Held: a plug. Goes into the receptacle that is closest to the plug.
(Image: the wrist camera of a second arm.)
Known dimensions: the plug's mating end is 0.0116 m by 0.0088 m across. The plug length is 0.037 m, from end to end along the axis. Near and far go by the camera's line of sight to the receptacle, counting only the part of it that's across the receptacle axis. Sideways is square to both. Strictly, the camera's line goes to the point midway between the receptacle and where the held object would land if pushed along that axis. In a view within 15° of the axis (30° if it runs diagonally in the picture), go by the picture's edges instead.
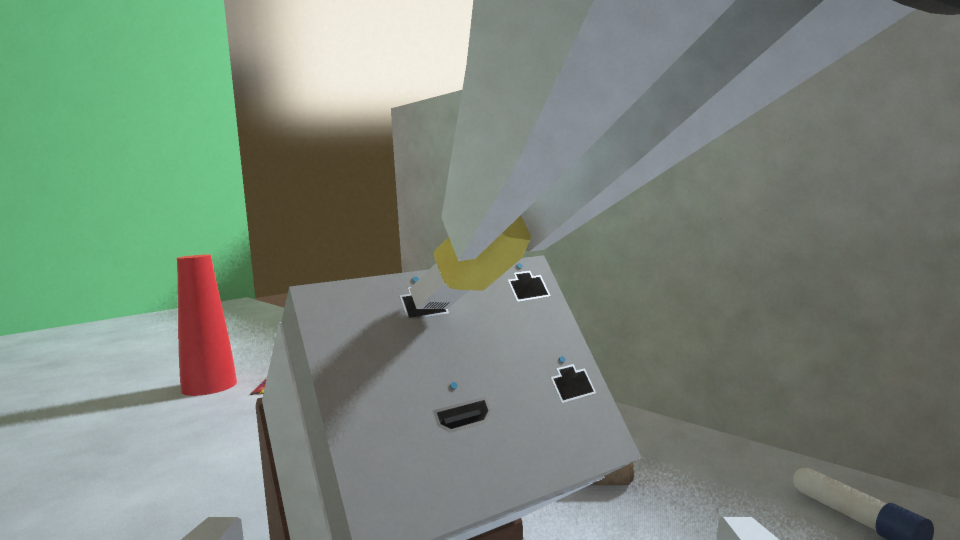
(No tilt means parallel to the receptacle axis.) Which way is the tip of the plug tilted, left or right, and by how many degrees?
Left, 12 degrees
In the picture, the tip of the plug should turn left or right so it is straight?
right
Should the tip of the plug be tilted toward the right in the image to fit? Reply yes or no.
yes
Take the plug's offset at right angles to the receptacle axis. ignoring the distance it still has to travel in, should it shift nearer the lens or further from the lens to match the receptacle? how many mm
further from the lens, 1 mm
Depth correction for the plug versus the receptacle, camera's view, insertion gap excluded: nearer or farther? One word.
farther
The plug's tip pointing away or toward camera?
toward
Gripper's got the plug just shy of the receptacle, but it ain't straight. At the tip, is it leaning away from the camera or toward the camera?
Toward
